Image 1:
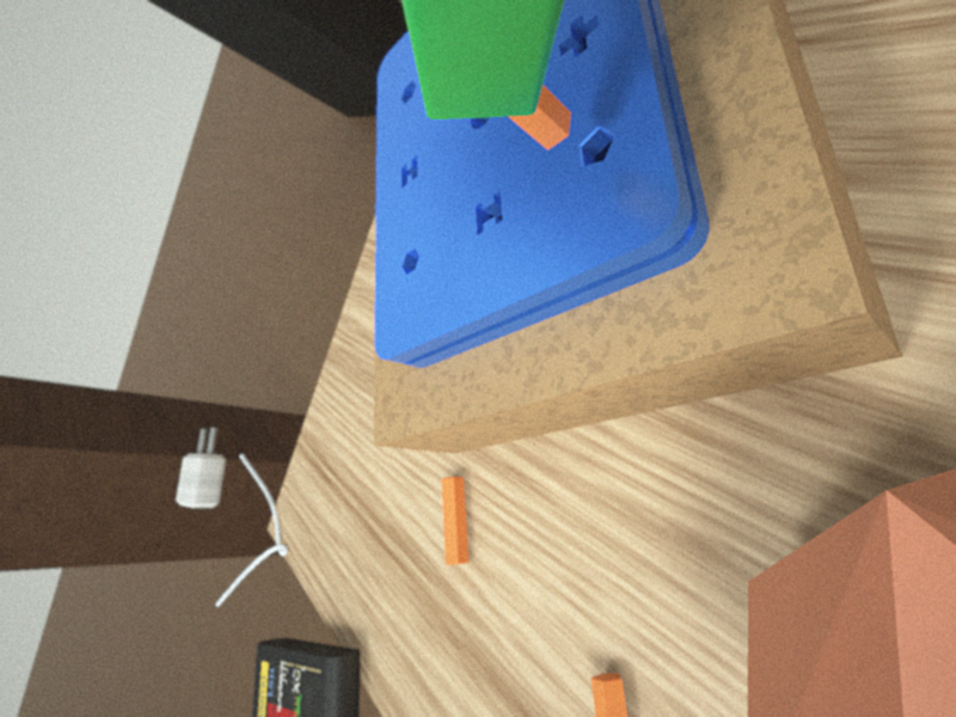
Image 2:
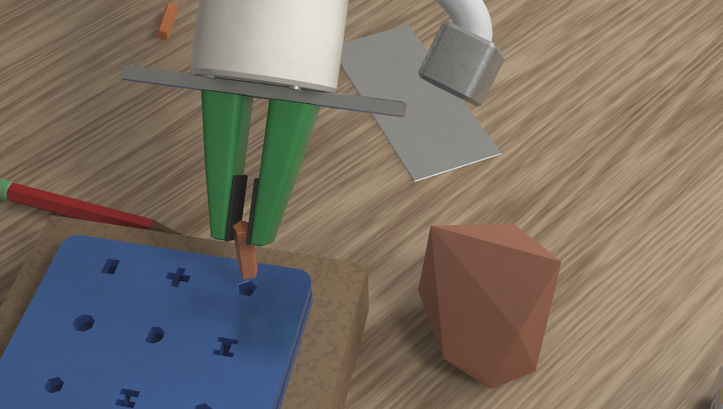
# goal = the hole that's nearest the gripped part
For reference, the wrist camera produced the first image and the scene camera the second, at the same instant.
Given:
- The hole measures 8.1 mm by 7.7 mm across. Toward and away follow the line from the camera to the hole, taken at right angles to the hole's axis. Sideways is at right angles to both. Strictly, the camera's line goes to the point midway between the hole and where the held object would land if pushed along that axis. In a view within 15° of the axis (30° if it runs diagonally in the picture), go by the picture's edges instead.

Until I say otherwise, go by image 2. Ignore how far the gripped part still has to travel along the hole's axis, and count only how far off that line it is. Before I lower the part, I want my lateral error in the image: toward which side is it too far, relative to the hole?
The right.
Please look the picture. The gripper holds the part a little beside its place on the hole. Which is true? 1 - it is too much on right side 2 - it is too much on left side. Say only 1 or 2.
1
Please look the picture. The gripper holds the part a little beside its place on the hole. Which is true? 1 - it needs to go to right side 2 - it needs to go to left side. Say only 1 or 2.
2
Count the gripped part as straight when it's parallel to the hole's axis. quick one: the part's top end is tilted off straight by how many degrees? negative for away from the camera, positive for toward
-2.4°
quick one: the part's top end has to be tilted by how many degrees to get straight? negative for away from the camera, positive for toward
+2.4°
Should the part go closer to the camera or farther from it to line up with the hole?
Farther
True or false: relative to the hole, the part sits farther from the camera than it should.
False
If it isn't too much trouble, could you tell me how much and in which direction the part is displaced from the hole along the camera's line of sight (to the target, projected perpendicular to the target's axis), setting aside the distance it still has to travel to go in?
2.1 mm toward the camera
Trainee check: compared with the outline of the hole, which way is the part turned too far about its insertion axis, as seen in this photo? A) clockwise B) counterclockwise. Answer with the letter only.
B
